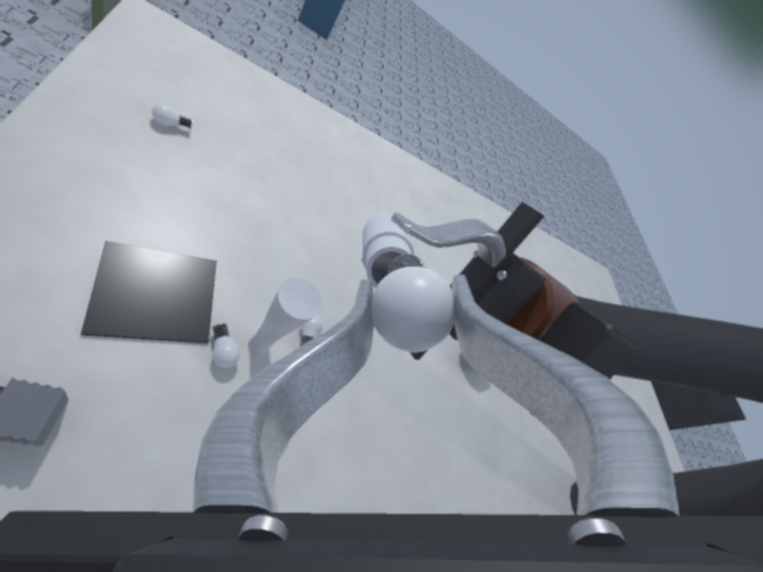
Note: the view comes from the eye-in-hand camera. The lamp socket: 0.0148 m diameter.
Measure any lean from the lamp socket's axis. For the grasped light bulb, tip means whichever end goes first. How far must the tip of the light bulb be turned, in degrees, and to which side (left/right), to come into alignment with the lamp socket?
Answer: 3 degrees, left
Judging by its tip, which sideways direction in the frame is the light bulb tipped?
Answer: Right
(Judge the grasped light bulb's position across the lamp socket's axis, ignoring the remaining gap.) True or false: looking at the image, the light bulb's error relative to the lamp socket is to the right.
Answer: True
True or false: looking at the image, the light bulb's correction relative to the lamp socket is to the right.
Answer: False
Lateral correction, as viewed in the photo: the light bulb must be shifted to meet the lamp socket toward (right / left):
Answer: Left
